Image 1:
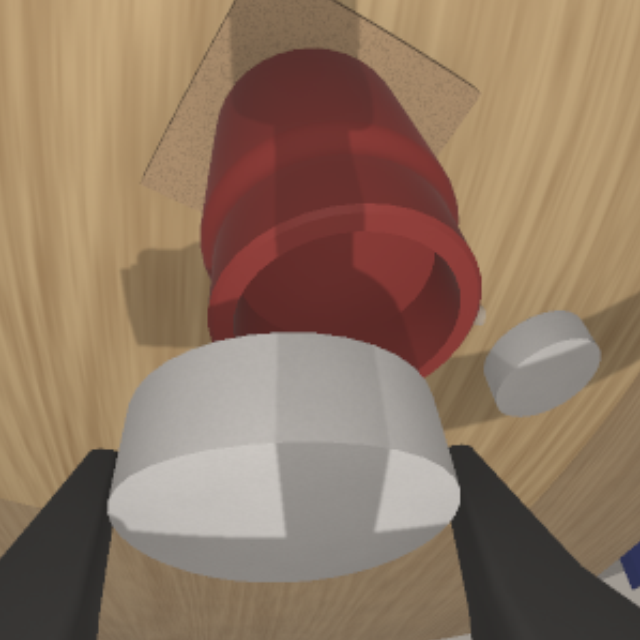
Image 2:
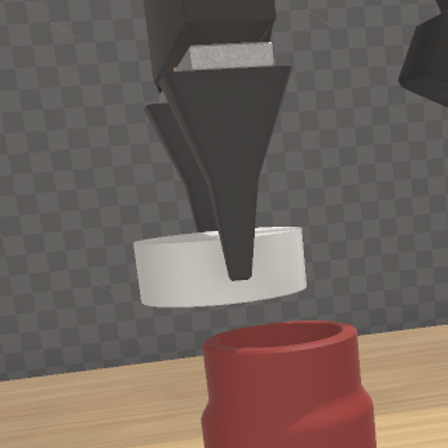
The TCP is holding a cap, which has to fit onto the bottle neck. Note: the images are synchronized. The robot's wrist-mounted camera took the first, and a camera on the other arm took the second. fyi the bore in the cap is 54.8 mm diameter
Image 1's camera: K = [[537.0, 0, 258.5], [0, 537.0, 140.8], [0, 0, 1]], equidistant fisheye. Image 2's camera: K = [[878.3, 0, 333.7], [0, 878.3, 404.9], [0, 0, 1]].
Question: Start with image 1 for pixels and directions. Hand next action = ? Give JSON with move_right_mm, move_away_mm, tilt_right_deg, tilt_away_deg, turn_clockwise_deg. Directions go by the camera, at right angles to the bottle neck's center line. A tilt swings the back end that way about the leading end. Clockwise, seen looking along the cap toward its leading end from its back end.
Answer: {"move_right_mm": 15.2, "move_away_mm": -13.6, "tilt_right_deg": 0, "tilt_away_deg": 0, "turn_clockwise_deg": 0}
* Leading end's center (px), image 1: [281, 435]
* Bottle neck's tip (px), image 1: [349, 325]
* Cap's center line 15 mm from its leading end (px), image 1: [284, 503]
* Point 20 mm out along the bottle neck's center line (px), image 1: [365, 407]
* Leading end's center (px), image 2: [224, 294]
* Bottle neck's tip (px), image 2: [279, 334]
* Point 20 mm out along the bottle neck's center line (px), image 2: [273, 277]
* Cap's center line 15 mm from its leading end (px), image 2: [220, 251]
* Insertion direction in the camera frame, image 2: [0.08, 0.96, 0.26]
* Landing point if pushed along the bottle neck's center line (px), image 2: [229, 334]
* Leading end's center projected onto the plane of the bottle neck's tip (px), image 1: [278, 379]
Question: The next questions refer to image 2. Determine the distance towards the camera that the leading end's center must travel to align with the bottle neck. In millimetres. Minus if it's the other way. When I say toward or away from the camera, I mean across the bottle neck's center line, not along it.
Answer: 10
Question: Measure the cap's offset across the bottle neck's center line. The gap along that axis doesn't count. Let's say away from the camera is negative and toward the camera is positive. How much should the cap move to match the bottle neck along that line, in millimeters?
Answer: +10 mm
